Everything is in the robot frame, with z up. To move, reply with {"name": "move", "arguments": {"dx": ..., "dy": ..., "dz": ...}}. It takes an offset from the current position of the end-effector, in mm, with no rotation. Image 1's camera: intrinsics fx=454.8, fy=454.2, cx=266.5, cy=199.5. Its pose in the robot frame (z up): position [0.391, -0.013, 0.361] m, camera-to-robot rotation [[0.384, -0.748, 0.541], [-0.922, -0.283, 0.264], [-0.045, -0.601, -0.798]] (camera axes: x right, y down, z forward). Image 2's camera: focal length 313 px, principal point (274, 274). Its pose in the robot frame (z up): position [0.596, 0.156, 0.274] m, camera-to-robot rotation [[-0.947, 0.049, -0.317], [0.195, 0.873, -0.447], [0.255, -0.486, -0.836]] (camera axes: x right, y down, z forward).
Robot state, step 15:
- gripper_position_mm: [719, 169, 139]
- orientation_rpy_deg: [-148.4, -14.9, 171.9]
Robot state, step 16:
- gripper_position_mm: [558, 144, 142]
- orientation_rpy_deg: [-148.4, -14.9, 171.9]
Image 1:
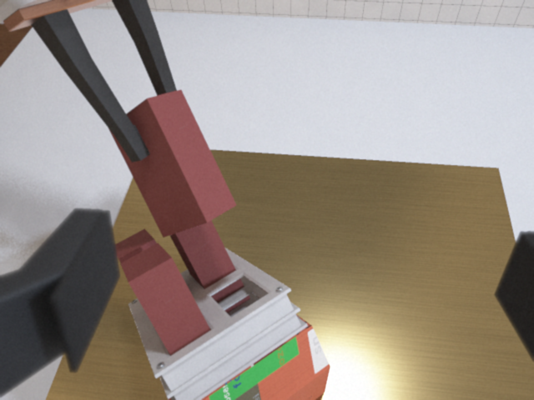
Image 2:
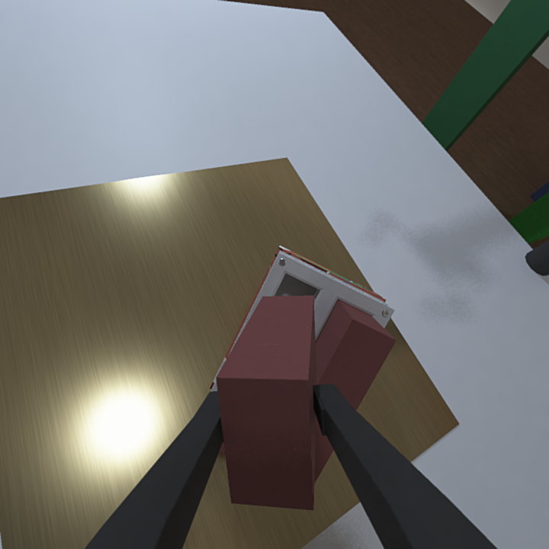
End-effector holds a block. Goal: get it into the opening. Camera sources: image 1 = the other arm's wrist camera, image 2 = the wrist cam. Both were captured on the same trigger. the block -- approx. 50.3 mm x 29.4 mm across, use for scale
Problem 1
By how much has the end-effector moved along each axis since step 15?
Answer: [-161, -25, 3]

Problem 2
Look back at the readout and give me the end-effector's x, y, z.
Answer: [558, 144, 142]
